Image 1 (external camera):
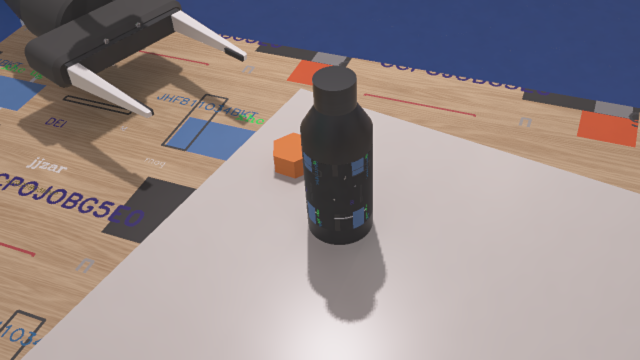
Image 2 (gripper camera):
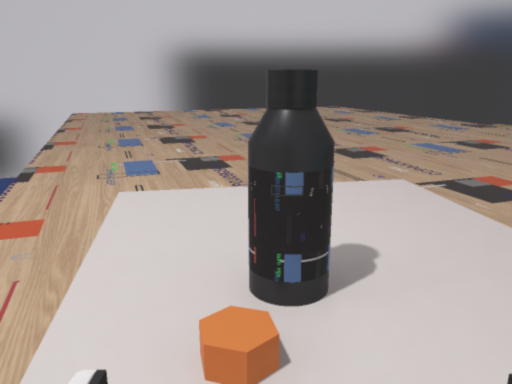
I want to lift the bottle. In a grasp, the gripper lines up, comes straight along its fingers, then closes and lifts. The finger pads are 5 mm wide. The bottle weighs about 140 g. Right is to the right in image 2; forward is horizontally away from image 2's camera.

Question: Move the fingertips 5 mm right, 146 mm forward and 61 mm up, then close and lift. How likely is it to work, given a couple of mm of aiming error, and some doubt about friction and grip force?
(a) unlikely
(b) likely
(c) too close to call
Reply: c
